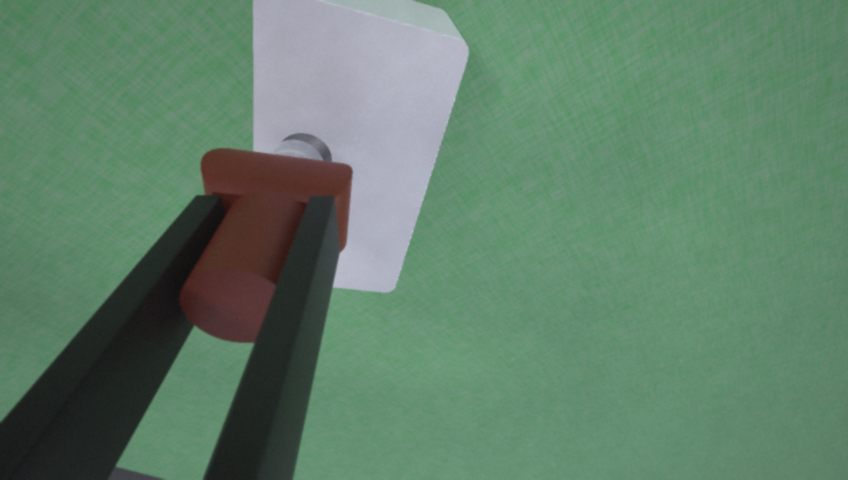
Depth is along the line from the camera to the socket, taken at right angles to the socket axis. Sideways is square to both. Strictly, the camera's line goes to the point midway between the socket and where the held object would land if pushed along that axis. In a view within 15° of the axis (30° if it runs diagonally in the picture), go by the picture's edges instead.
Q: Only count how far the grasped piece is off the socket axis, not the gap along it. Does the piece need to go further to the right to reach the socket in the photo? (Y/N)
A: Y
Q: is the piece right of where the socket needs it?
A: no
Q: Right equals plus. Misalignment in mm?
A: -1.7 mm
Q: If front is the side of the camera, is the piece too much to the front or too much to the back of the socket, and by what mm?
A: Too much to the front, 0.8 mm.
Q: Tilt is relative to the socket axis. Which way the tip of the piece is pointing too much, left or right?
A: It points too much to the right.
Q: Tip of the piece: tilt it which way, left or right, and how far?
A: 3° to the left
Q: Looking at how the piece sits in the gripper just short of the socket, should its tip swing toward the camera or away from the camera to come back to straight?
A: Its tip should swing 3° toward the camera.
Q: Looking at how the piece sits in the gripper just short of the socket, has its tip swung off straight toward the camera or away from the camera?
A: Its tip has swung 3° away from the camera.
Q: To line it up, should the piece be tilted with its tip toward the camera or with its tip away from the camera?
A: Tilt it 3° with its tip toward the camera.
